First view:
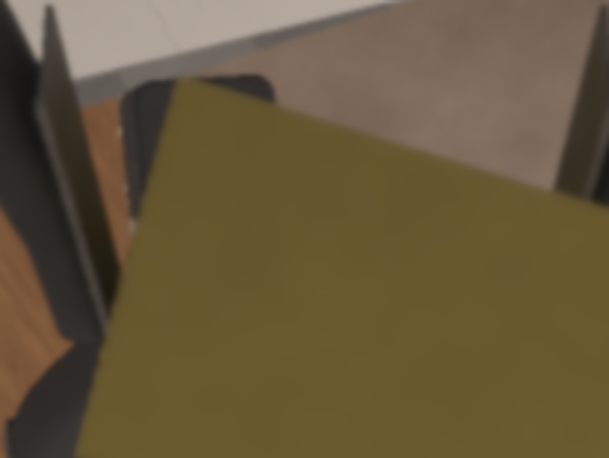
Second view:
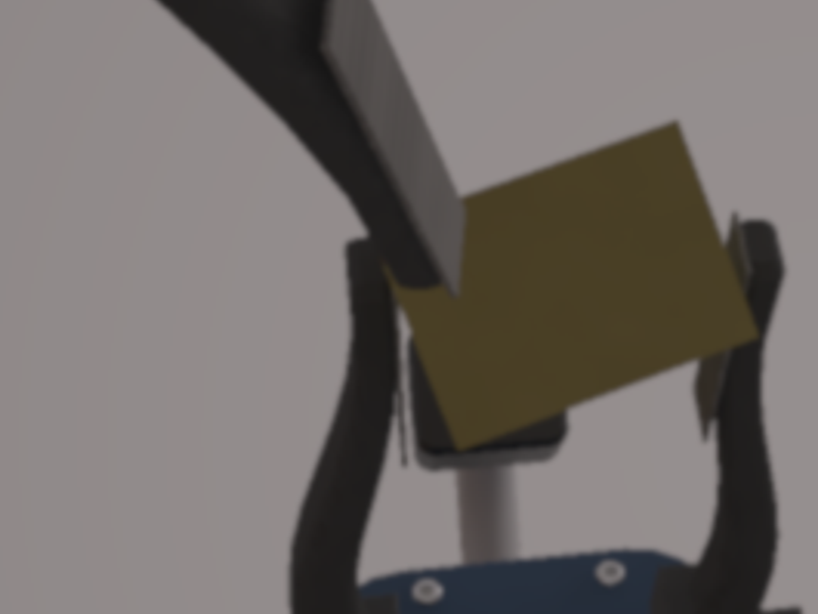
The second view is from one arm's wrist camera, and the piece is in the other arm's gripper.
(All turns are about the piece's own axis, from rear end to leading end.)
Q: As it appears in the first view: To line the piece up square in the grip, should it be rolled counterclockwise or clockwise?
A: Counterclockwise
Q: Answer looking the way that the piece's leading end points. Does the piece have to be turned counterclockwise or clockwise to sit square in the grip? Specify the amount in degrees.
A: 17 degrees counterclockwise
